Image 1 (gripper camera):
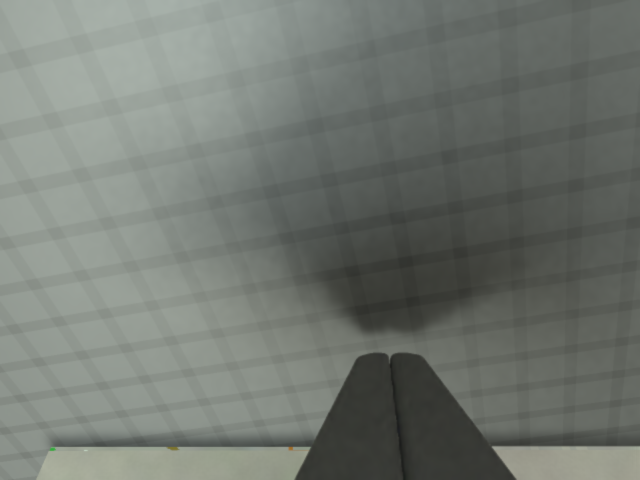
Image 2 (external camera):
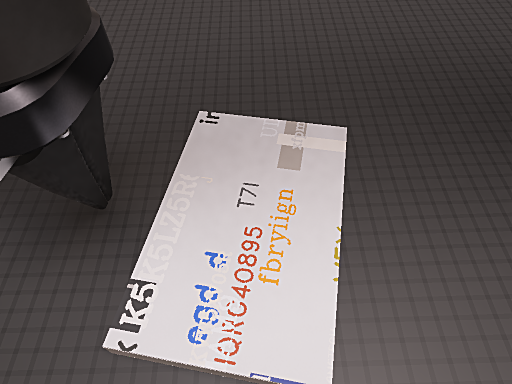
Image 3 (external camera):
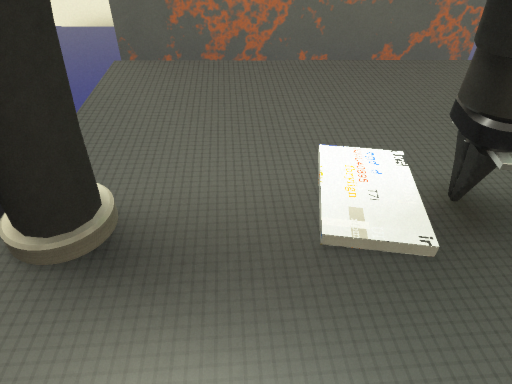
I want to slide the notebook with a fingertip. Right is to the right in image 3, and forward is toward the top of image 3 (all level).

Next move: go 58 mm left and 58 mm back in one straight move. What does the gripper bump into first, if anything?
The notebook
